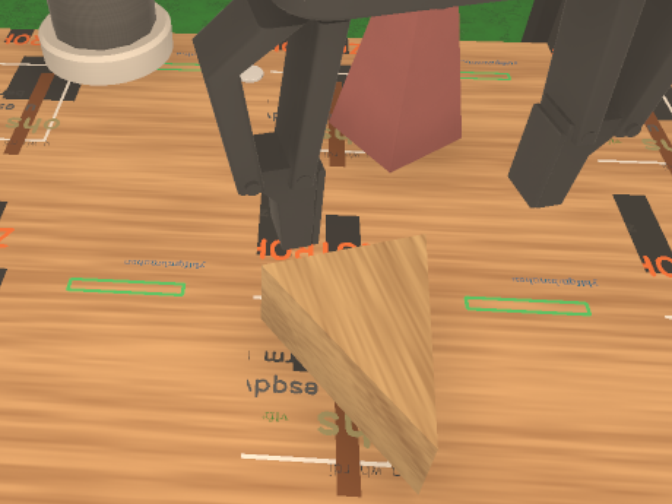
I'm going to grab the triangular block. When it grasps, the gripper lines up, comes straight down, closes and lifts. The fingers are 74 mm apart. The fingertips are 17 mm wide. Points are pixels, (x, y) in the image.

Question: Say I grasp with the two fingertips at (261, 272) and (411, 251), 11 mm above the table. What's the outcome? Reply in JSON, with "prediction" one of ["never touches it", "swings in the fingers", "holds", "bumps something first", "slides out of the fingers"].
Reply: {"prediction": "never touches it"}
